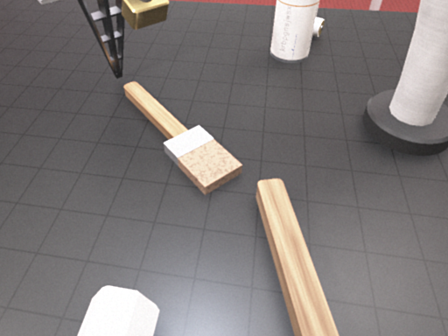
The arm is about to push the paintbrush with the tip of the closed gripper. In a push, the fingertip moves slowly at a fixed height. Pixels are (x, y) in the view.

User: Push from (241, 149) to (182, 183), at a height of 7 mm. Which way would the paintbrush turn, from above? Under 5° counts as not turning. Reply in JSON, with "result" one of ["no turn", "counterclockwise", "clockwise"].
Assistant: {"result": "clockwise"}
